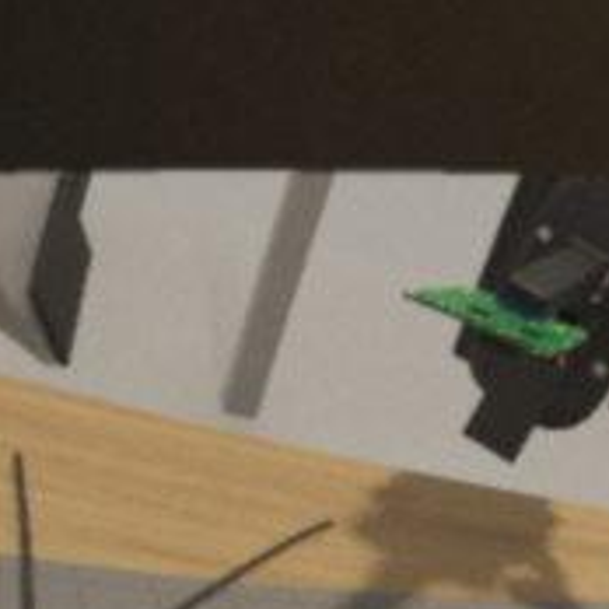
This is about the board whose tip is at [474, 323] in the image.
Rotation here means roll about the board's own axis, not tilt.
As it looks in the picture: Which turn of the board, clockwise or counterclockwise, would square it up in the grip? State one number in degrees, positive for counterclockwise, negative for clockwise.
-8
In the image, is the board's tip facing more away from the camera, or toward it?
toward
